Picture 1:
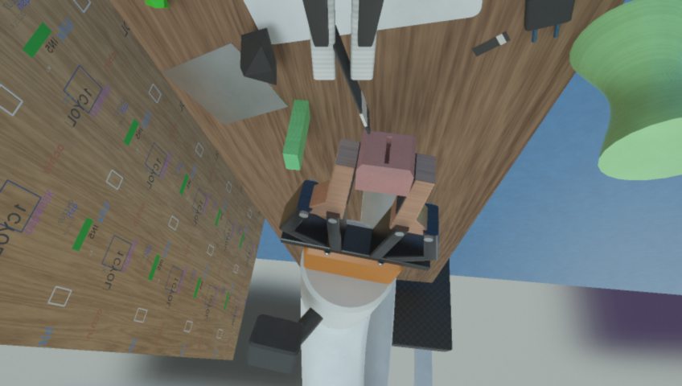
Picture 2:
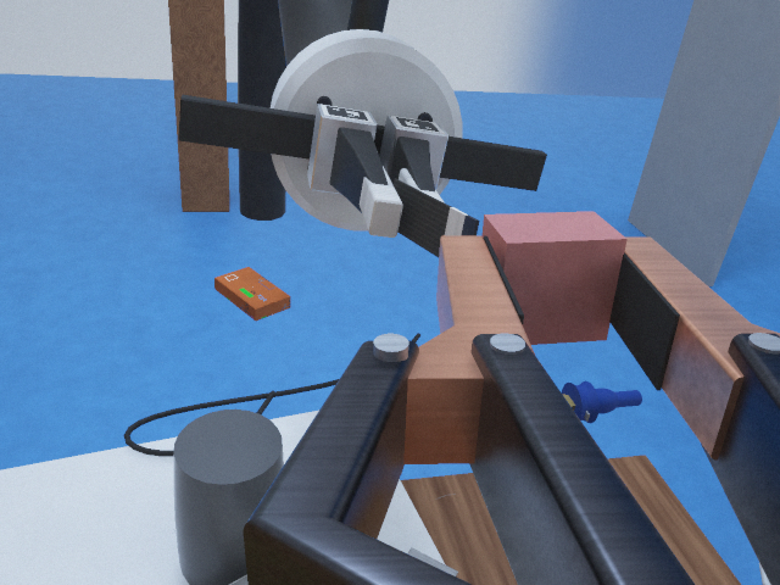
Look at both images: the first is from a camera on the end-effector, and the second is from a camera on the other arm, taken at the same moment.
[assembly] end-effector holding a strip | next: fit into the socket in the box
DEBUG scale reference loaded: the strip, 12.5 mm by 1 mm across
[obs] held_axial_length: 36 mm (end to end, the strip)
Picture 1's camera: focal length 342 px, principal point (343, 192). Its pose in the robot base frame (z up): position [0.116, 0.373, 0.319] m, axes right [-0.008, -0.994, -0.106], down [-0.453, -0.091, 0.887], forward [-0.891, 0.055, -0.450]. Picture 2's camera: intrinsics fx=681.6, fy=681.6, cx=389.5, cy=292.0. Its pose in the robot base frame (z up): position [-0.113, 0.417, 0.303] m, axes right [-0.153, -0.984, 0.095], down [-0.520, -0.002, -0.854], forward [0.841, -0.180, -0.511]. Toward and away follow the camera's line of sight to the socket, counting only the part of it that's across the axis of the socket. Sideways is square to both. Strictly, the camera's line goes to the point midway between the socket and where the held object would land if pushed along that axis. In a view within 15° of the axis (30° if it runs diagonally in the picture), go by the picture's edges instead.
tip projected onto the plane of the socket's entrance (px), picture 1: (366, 142)
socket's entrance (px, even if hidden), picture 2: (530, 258)
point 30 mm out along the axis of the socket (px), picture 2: (488, 207)
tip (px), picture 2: (472, 248)
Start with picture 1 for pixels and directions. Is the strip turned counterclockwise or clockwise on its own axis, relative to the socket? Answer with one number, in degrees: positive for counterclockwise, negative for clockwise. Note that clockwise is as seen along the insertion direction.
9
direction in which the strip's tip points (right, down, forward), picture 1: [0.34, 0.56, 0.76]
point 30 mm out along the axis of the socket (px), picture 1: (398, 91)
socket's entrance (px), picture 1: (388, 149)
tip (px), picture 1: (368, 122)
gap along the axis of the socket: 11.6 mm
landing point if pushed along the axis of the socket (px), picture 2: (487, 270)
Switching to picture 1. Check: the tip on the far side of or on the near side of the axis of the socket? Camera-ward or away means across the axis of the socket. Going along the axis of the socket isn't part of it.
far side
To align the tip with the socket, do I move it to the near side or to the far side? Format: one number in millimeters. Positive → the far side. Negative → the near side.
-2.4
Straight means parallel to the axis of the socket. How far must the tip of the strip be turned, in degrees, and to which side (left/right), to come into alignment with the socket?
20 degrees, left
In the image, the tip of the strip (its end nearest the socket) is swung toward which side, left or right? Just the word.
right
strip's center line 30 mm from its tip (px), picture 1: (341, 52)
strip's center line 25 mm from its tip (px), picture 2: (412, 214)
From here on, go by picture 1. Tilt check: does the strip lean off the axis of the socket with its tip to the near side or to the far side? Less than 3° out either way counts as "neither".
neither
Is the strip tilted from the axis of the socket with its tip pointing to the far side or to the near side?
near side
